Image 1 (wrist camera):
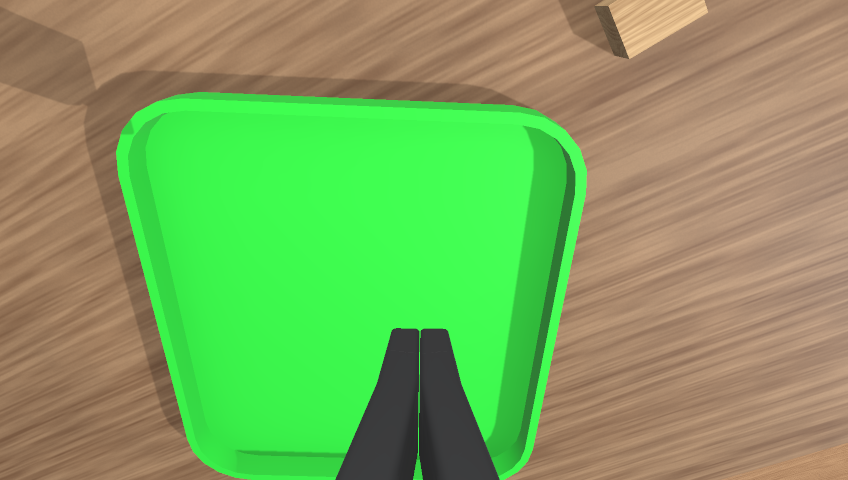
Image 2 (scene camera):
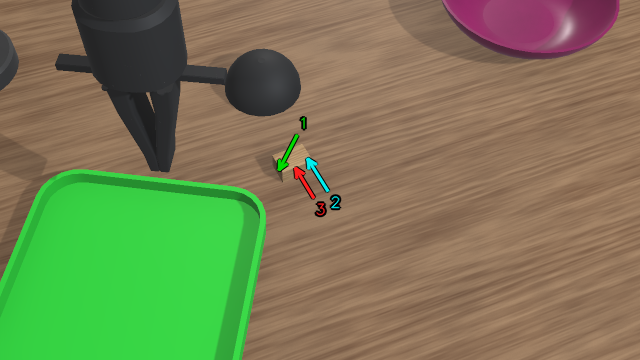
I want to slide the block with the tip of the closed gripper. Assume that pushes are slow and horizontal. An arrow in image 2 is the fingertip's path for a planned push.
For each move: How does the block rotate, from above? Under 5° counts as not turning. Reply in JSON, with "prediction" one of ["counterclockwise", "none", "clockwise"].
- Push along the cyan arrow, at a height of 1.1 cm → {"prediction": "counterclockwise"}
